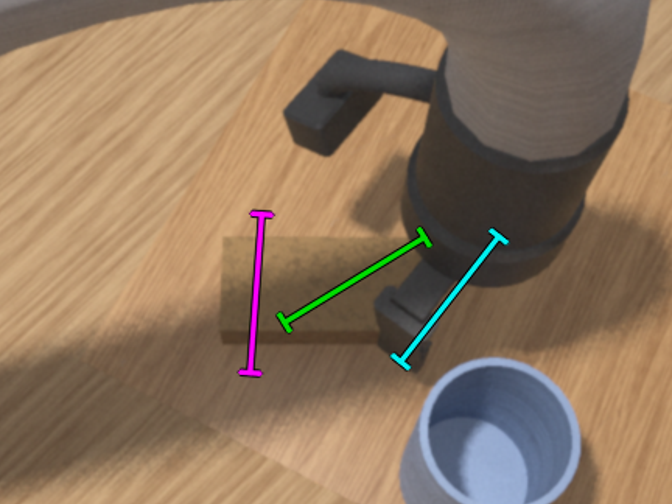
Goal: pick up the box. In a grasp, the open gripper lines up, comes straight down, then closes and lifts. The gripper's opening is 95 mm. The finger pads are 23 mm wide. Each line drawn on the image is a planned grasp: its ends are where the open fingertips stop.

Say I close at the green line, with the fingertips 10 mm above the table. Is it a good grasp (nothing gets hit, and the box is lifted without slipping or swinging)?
No.
